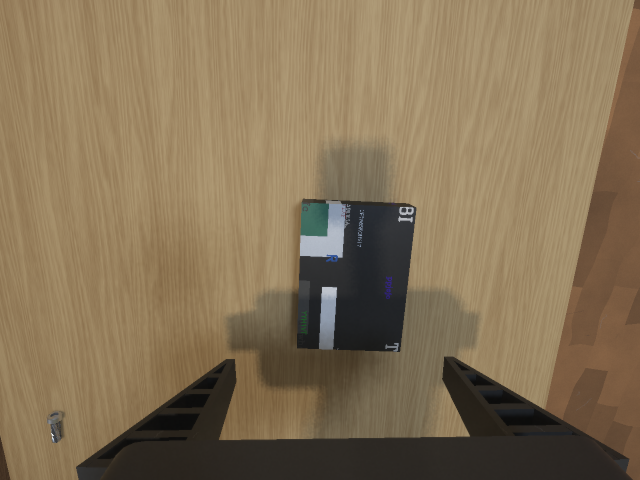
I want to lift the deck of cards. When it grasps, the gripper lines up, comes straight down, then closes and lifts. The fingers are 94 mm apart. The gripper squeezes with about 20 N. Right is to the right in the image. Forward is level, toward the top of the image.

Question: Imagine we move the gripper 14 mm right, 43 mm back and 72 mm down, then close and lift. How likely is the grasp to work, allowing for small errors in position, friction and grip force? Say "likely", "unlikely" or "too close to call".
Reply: unlikely
